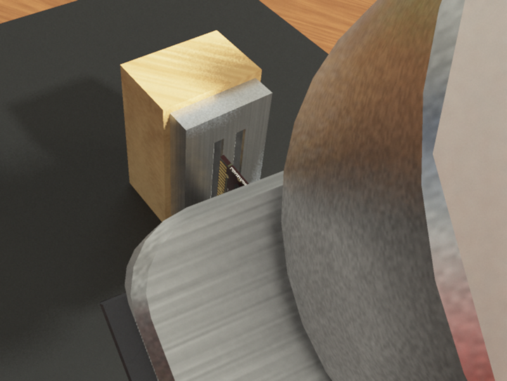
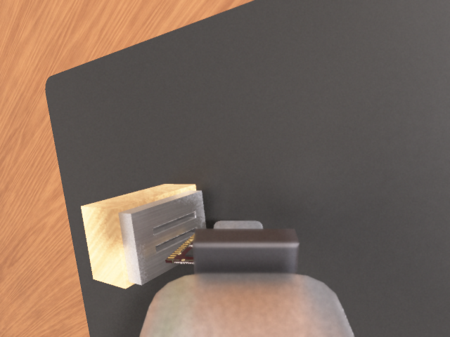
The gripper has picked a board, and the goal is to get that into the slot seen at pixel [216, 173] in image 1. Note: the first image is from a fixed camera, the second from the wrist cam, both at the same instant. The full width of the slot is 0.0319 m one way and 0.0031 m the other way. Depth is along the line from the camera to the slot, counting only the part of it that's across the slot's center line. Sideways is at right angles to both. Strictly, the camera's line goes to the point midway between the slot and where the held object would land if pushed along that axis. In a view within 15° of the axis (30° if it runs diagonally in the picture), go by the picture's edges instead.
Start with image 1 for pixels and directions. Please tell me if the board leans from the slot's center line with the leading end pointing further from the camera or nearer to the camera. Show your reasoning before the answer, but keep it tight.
If it were straight, the board would be seen about 58° from end-on
It's seen about 68° from end-on
Its tail end leans 68 - 58 = 10° further from the camera, so its leading end points nearer to the camera
=> nearer

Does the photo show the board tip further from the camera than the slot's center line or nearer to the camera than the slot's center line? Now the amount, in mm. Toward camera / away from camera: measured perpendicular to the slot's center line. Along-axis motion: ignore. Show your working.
Image 1: leading end at (219, 178), slot at (216, 173)
Image 2: leading end at (181, 246), slot at (178, 239)
Let g be the gap along the axis, d the offset away from image 1's camera, and s the offset to the right in image 1
s ≈ -0.5 mm
In image 1 it looks 1.9 mm out along the axis: 0.84 g + 0.54 d = 1.9
In image 2 it looks 3.7 mm across the axis (down is positive): -0.82 d - 0.58 s = 3.7
Solving: g = 4.9 mm, d = -4.2 mm
=> nearer, 4.2 mm

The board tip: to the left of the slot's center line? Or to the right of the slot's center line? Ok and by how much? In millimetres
left, 0.5 mm

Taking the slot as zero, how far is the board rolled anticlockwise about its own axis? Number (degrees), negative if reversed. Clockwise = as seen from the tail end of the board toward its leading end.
+8
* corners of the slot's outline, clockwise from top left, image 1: (215, 143), (222, 140), (218, 199), (211, 203)
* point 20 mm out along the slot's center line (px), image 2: (206, 243)
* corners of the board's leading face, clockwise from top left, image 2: (164, 259), (194, 232), (195, 235), (165, 262)
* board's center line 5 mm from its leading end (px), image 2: (189, 246)
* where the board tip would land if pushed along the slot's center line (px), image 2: (174, 245)
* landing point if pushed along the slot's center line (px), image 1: (211, 169)

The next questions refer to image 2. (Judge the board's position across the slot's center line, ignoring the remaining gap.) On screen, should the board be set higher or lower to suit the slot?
higher

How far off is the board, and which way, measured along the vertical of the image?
3.7 mm toward the bottom
